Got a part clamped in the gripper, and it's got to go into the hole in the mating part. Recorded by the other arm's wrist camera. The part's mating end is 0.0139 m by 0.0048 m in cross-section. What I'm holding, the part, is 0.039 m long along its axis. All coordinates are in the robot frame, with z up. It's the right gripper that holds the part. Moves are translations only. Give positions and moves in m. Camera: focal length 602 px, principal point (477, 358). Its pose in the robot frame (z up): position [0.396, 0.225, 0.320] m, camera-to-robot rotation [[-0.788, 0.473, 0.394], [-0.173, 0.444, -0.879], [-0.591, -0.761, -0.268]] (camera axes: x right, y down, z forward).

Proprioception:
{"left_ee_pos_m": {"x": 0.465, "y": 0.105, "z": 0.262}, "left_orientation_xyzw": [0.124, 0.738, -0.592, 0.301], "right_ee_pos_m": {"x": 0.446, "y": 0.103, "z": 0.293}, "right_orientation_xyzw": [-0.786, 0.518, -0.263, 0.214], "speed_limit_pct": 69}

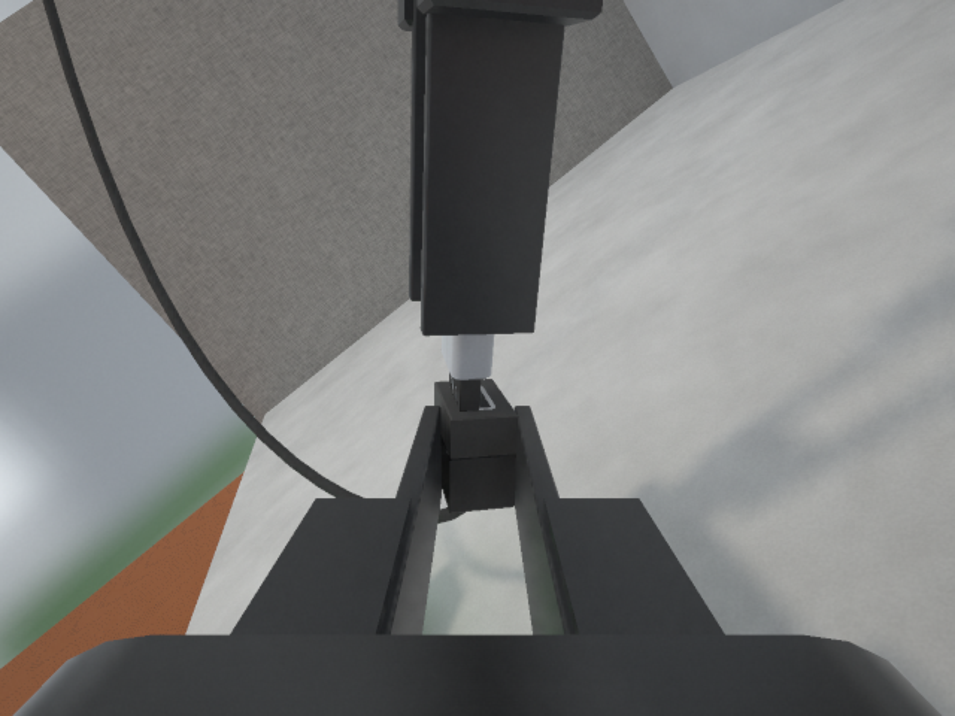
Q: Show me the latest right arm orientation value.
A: [-0.786, 0.518, -0.263, 0.214]
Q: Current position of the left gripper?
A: {"x": 0.465, "y": 0.105, "z": 0.262}
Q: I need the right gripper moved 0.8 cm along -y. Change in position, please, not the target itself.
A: {"x": 0.000, "y": -0.008, "z": 0.000}
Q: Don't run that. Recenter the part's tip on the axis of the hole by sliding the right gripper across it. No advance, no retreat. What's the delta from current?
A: {"x": -0.001, "y": -0.003, "z": -0.002}
